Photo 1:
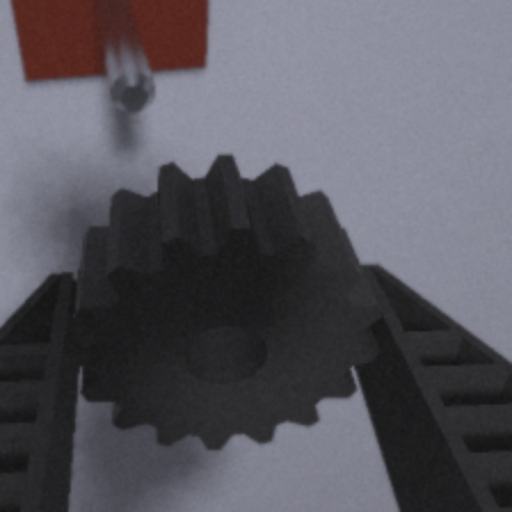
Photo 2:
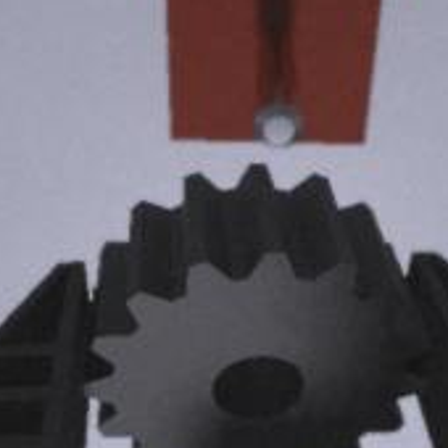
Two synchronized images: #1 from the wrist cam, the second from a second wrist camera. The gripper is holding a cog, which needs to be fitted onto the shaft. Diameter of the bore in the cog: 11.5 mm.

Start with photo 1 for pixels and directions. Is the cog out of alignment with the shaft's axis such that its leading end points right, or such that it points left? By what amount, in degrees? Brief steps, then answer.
Leading end at (213, 274)
10 mm back along its center line: (220, 317)
If it were straight, that would be at (227, 322)
The difference has a component of 6.3 px left
At about 6.8 px/mm, that's 6.3 / 6.8 = 0.9 mm
Its tail end leans asin(0.9 / 10) = 5° that way, so its leading end points right
=> 5 degrees right
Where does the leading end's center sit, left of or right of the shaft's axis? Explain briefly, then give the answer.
Leading end at (213, 274), shaft at (134, 97)
Gap along the axis ≈ 57.2 mm
Pushed straight on, it lands at (159, 91)
Its miss has a component of 26.1 px right
Scale that way ≈ 4.54 px/mm
Offset = 26.1 / 4.54 = 5.7 mm
=> right
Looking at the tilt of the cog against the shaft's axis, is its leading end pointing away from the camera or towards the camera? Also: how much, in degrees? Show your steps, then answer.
If it were straight, the cog would be seen about 47° from end-on
It's seen about 40° from end-on
Its tail end leans 47 - 40 = 7° towards the camera, so its leading end points away from the camera
=> 7 degrees away
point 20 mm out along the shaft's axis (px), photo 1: (146, 149)
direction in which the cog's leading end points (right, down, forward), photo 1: [-0.06, -0.63, 0.77]
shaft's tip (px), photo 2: (278, 130)
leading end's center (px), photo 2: (244, 292)
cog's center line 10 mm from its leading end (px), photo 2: (251, 343)
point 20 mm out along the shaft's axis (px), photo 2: (280, 173)
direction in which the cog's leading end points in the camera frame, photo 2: [-0.06, -0.63, 0.77]
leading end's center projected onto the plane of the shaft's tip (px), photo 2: (251, 134)
